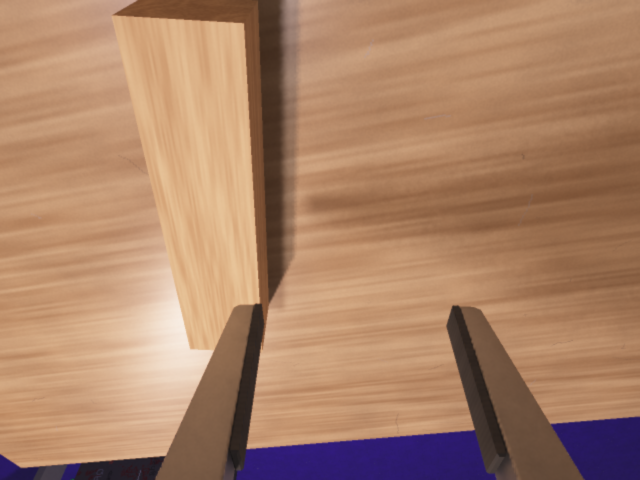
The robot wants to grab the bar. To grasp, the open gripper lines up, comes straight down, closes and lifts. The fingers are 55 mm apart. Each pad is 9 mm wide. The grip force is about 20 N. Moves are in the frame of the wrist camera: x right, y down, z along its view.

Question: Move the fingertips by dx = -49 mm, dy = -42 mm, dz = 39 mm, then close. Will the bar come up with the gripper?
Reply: Yes

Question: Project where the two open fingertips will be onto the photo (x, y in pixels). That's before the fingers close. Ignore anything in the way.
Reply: (151, 187) and (292, 188)

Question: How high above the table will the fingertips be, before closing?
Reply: 4 mm

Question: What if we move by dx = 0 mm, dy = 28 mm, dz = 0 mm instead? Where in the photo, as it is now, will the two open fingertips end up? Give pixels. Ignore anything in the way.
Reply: (263, 408) and (448, 410)

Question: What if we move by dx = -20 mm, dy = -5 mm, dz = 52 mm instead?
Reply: (231, 279) and (362, 281)
